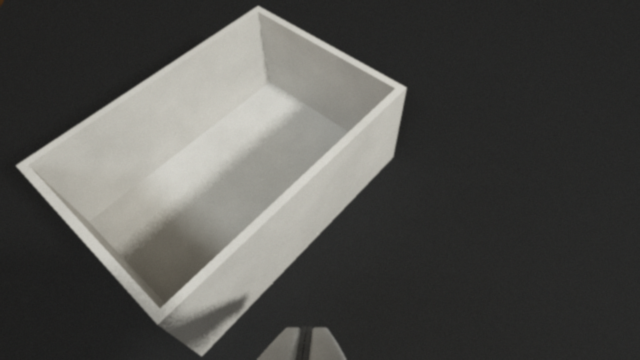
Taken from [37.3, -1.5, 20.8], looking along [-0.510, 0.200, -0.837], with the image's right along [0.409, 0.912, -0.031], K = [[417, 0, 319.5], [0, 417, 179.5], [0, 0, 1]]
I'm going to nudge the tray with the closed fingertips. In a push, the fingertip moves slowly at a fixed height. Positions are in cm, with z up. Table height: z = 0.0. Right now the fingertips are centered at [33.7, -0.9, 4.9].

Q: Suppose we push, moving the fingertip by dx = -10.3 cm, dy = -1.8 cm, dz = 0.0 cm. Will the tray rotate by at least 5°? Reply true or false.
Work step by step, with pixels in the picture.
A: The push goes from [306, 338] to [188, 151].
In the picture, it goes mostly up.
The center of mass is at [236, 168]. Projected to the push's height, it's at [225, 137].
The push's line passes left of the center of mass.
Pushing up, left of the center of mass, turns it clockwise.
Answer: true

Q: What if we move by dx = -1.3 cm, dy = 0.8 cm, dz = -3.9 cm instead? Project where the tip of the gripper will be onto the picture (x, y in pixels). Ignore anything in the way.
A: [316, 323]

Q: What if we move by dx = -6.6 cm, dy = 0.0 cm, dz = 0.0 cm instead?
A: [248, 197]
